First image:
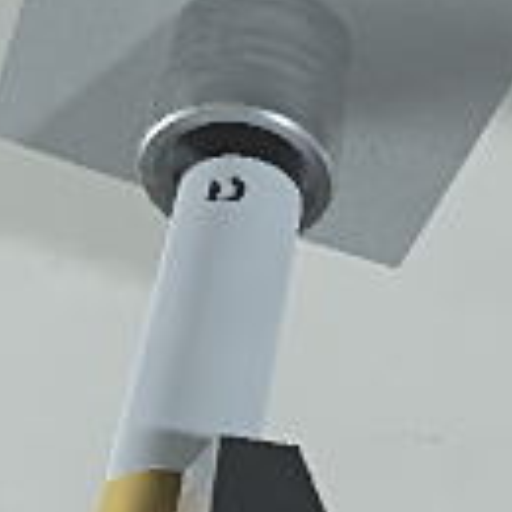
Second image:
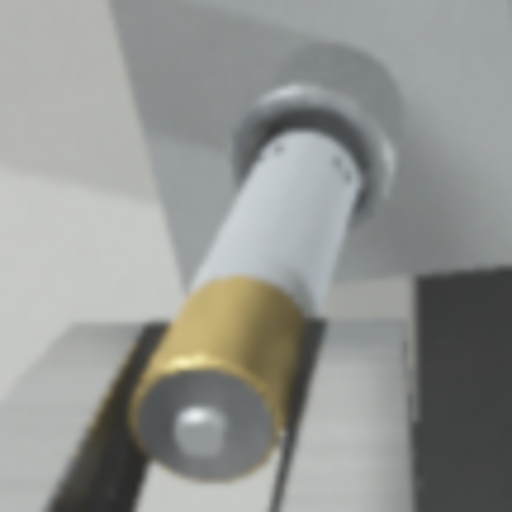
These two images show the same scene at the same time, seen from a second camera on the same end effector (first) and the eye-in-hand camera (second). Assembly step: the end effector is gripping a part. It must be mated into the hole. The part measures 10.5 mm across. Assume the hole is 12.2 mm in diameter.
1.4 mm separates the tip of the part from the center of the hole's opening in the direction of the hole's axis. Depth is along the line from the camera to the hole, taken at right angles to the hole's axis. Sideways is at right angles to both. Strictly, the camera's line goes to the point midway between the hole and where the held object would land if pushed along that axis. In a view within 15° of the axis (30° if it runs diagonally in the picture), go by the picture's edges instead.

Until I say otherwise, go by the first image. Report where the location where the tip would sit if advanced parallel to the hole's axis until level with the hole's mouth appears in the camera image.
x=243, y=185

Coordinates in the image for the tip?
x=240, y=196

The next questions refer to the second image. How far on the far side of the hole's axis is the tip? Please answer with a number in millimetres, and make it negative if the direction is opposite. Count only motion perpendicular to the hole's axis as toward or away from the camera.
1

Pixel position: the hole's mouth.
x=309, y=166

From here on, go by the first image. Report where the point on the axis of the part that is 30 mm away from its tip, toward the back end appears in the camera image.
x=177, y=493

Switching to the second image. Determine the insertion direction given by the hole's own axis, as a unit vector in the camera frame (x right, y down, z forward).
[-0.03, -0.38, 0.92]

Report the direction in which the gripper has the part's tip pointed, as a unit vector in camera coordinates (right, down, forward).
[-0.03, -0.39, 0.92]

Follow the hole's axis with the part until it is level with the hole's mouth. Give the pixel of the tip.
x=309, y=173

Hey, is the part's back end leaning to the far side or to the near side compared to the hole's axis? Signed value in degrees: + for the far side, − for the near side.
0

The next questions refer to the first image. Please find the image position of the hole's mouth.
x=235, y=181

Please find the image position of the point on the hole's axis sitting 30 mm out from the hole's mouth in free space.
x=169, y=472

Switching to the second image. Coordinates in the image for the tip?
x=307, y=178

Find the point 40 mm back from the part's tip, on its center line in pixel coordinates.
x=218, y=394

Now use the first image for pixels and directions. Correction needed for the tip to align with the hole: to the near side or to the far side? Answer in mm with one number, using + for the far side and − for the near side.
0

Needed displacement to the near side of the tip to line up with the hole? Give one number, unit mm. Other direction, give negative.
0
